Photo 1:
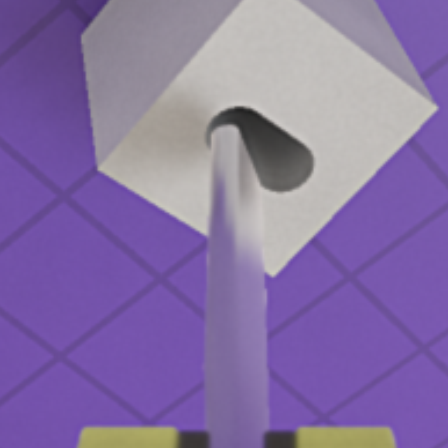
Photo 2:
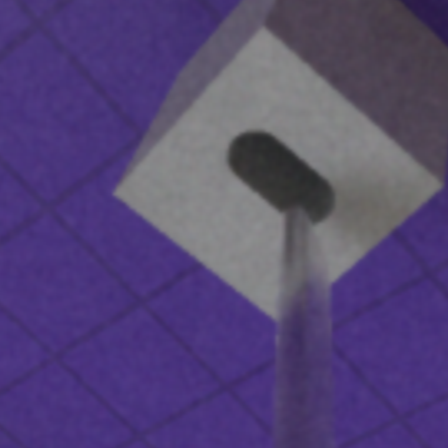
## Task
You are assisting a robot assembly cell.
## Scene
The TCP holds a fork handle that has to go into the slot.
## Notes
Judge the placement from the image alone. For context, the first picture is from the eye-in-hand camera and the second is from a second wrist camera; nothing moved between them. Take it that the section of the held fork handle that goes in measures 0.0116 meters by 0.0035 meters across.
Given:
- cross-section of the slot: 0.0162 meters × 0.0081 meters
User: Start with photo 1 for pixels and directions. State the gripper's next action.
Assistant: Swing the fork handle's rear end 9° right, pivoting on its leading end. Turn it 30° counterclockwise, as seen from its rear end. Shift the fork handle 2.7 mm right and 4.9 mm to the far side. Then push it straight in.
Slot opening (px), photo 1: [260, 150]
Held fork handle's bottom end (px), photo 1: [236, 148]
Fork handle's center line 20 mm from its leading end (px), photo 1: [237, 244]
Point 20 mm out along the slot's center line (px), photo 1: [289, 237]
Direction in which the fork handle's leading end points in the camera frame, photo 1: [0.00, -0.61, 0.79]
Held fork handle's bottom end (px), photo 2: [305, 229]
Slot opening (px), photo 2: [281, 178]
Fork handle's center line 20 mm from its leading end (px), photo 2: [305, 318]
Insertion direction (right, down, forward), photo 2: [0.15, -0.62, 0.77]
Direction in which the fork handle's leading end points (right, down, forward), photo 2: [0.00, -0.61, 0.79]
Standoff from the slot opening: 5.5 mm
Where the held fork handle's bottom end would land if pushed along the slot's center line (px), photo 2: [311, 207]
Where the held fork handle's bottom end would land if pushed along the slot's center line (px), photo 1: [230, 126]
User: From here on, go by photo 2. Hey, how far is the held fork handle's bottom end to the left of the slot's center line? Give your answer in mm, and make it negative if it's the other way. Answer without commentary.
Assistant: -4.9
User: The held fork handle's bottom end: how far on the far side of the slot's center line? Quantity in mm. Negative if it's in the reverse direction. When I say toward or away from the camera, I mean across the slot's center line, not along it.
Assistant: 2.8
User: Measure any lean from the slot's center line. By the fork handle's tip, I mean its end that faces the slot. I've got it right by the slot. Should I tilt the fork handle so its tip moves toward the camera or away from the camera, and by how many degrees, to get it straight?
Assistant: Tip toward the camera, 4°
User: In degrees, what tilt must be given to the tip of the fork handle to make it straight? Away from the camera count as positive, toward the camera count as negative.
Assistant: -4°
